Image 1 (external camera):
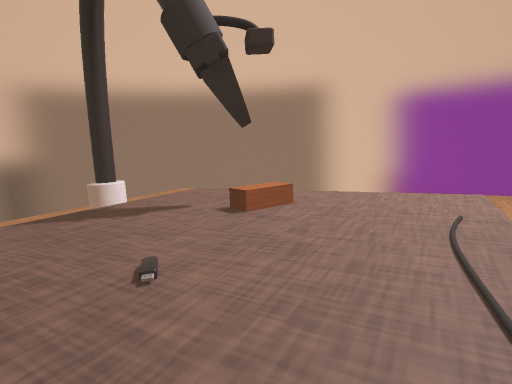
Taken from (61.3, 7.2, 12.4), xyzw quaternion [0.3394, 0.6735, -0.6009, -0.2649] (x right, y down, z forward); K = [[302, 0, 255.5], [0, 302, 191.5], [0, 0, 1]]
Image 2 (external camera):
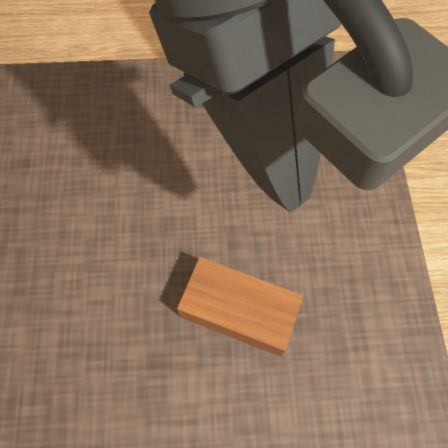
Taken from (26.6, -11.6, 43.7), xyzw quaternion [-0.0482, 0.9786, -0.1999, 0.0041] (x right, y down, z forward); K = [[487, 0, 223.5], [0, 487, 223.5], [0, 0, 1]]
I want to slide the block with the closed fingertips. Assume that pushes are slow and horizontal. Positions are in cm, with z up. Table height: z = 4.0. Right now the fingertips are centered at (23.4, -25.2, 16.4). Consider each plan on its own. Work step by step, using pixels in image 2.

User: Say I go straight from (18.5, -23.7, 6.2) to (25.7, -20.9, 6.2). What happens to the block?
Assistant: Center of mass: (240, 306)
Path: (333, 279) to (242, 304)
The line of the push goes through the center of mass.
The fingertip meets that side 53° from head-on, so it slides along it, and the force ends up left of the center of mass.
That turns it clockwise.
Answer: It slides, and turns clockwise by about 20° (seen from above).

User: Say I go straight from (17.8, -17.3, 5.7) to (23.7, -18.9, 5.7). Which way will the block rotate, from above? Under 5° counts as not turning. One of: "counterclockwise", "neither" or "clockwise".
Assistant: Center of mass: (240, 306)
Path: (340, 362) to (265, 333)
Looking along the push, its line passes 1.3 cm left of the center of mass.
Pushing on the left turns it clockwise.
Answer: clockwise

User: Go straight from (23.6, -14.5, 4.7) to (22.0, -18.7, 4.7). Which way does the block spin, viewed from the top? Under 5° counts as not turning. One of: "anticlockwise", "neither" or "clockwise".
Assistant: Center of mass: (240, 306)
Path: (262, 393) to (285, 340)
Looking along the push, its line passes 4.4 cm right of the center of mass.
Pushing on the right turns it counterclockwise.
Answer: anticlockwise

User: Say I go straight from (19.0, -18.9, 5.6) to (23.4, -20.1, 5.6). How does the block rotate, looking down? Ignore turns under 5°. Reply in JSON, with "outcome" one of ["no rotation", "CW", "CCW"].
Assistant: Center of mass: (240, 306)
Path: (325, 339) to (269, 318)
The line of the push goes through the center of mass.
That leaves almost no lever to turn it.
Answer: {"outcome": "no rotation"}

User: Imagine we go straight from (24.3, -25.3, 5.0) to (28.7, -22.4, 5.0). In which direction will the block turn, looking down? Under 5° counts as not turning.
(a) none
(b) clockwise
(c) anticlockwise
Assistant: Center of mass: (240, 306)
Path: (261, 258) to (205, 286)
Looking along the push, its line passes 2.9 cm right of the center of mass.
Pushing on the right turns it counterclockwise.
Answer: c

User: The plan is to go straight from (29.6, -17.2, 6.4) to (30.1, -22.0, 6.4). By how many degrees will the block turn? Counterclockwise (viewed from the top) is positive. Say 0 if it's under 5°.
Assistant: Center of mass: (240, 306)
Path: (186, 346) to (187, 284)
Looking along the push, its line passes 4.1 cm left of the center of mass.
Pushing on the left turns it clockwise.
Answer: -32
